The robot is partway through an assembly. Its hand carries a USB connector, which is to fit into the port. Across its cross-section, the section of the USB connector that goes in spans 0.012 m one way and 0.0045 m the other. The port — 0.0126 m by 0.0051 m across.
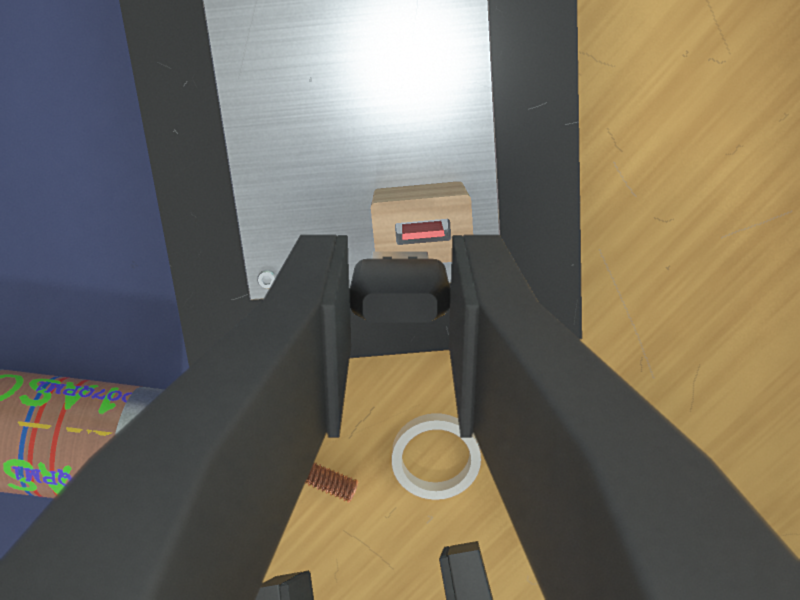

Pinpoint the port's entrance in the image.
(423, 231)
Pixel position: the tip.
(400, 261)
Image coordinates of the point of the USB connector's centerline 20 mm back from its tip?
(400, 288)
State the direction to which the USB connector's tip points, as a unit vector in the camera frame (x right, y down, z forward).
[0.00, -0.30, 0.95]
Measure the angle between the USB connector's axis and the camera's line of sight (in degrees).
15
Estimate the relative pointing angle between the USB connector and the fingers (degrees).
7
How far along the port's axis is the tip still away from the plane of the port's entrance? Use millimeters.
Hard to tell when looking along the axis: roughly 0 to 16 mm. A look from the side would help.
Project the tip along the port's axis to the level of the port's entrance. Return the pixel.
(400, 248)
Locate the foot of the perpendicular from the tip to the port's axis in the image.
(424, 243)
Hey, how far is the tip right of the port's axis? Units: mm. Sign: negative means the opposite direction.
-5
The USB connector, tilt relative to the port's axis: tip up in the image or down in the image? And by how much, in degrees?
0°
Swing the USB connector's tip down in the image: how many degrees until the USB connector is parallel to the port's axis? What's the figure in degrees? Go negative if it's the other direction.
0
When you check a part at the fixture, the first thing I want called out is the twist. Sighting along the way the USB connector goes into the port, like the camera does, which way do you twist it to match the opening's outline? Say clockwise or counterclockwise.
counterclockwise
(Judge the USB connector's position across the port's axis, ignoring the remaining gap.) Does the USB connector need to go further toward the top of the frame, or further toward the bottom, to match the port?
Further toward the top
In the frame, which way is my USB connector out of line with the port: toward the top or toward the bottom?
bottom
